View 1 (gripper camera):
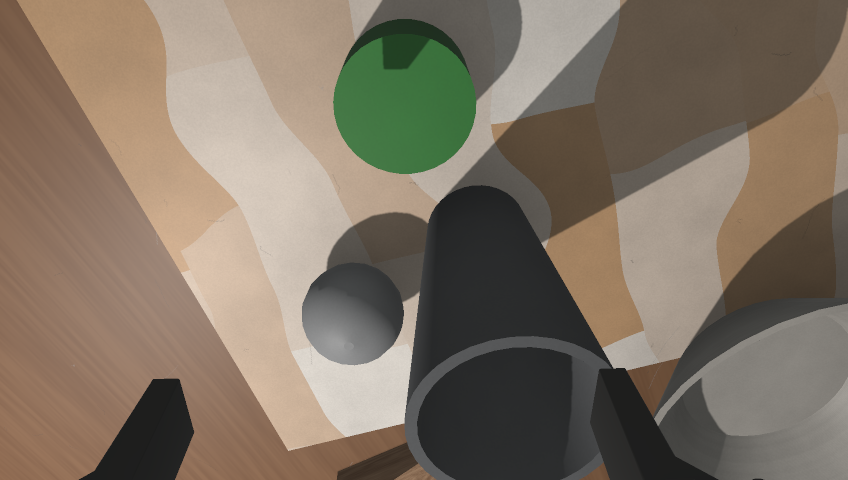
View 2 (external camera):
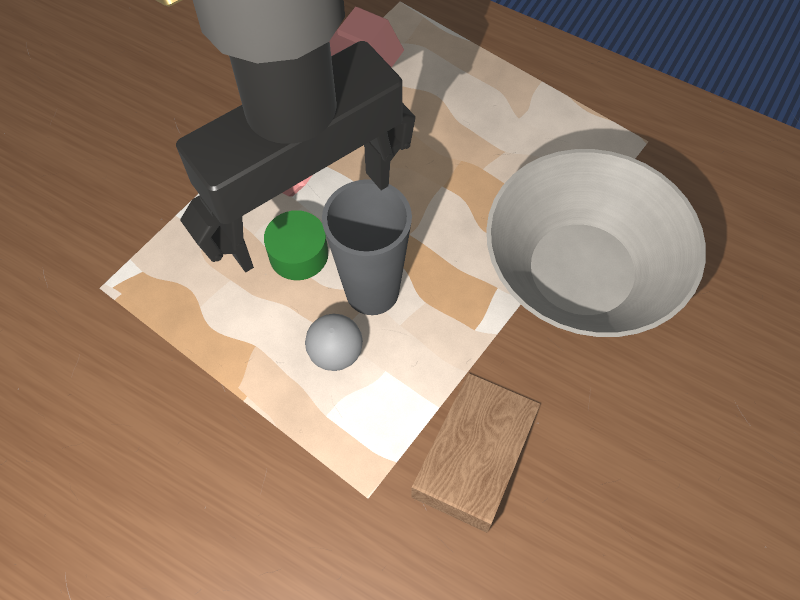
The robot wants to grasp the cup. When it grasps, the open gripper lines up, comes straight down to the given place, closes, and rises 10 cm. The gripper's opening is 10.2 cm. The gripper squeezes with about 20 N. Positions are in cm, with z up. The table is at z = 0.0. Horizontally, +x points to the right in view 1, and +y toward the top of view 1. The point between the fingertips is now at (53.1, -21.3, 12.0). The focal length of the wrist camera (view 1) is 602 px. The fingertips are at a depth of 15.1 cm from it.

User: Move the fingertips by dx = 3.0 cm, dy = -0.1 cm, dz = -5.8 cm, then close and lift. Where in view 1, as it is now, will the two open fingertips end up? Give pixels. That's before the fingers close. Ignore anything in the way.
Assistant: (334, 280) and (637, 274)

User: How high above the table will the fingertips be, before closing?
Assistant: 6.2 cm

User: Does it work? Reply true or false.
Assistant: true

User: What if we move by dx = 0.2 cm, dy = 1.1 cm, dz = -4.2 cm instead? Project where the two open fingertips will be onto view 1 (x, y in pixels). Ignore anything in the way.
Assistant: (230, 276) and (568, 269)

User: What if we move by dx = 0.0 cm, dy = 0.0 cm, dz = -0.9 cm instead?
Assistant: (198, 382) and (585, 373)
